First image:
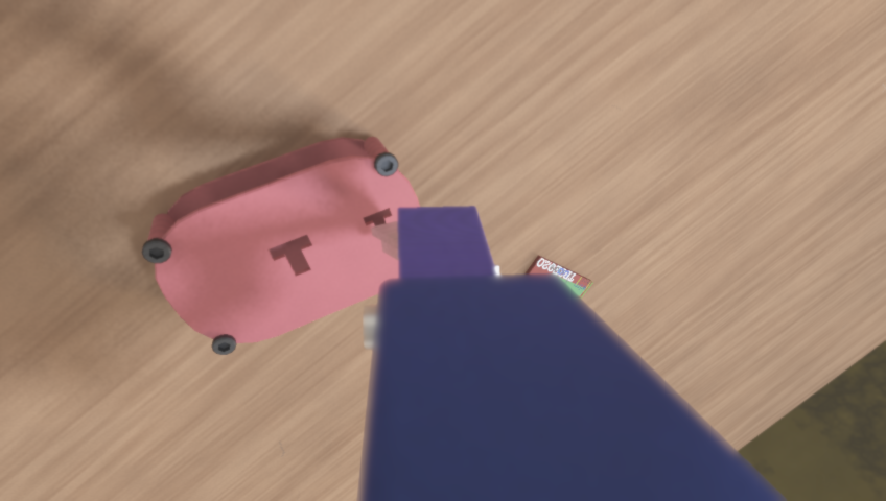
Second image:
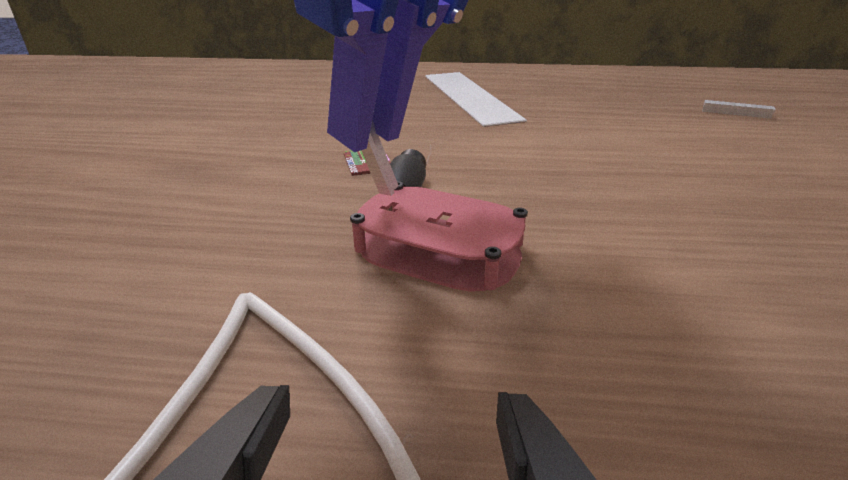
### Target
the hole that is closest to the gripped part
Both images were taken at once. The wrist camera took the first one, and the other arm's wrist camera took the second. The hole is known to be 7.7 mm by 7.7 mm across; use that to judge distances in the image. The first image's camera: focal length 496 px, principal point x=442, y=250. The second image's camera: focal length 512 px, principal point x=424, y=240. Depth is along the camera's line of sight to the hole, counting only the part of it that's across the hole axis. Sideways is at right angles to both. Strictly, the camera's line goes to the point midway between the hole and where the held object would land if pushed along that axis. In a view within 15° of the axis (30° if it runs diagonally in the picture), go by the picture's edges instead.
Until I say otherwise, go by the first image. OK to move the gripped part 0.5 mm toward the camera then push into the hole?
Not yet. That move goes the wrong way. Swing the gripped part's rear end 15.6 deg left and 8.4 deg away from the camera, pivoting on its tip. Turn it 14.2 deg counterclockwise, as seen from its rear end. Move the gripped part 0.5 mm away from the camera. Then push it straight in.
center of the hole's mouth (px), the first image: x=380, y=224
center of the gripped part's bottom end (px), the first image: x=385, y=237
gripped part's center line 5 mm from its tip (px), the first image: x=393, y=241
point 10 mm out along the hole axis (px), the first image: x=389, y=241
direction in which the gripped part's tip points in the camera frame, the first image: [-0.52, -0.24, 0.82]
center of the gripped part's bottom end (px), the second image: x=390, y=190
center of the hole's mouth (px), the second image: x=391, y=206
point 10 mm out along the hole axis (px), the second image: x=390, y=185
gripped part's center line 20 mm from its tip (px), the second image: x=373, y=148
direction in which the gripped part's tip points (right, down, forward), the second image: [0.31, 0.78, 0.54]
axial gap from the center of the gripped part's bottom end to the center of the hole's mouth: 8.1 mm
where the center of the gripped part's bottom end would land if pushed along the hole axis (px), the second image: x=391, y=206
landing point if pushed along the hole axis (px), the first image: x=378, y=223
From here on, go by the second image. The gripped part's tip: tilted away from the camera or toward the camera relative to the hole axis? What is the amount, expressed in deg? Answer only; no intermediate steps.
away, 1.2 deg
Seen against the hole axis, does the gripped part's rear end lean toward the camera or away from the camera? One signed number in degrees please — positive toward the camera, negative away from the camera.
1.2
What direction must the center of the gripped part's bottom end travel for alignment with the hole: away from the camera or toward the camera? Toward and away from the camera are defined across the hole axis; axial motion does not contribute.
away
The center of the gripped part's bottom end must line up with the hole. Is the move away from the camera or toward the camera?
away
